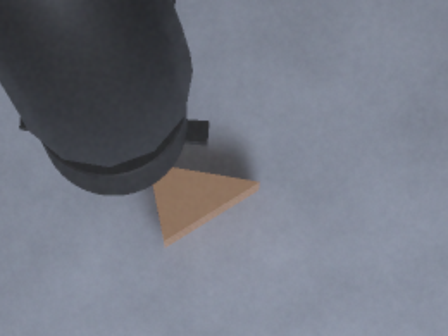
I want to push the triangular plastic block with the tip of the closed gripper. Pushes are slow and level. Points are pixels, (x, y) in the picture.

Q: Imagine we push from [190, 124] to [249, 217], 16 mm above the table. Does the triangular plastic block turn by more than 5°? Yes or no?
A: Yes
